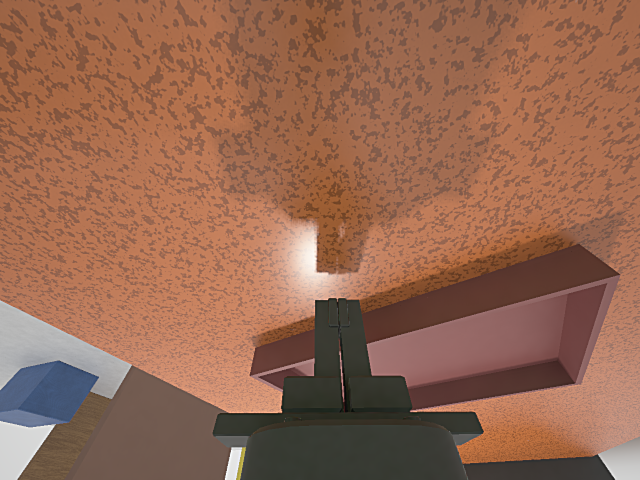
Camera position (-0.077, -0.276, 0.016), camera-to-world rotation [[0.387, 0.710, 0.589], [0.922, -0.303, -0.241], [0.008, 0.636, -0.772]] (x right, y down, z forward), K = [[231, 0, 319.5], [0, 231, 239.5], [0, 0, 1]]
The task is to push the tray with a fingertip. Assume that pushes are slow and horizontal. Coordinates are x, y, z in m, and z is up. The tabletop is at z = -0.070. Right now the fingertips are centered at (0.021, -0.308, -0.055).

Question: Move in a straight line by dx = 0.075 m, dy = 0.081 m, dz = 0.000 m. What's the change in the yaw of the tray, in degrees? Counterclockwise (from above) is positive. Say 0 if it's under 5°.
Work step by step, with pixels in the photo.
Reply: The push goes from (336, 305) to (498, 339).
In the photo, it goes mostly right.
The center of mass is at (415, 359). Projected to the push's height, it's at (419, 372).
The push's line passes above the center of mass.
Pushing right, above the center of mass, turns it clockwise.
Answer: -27
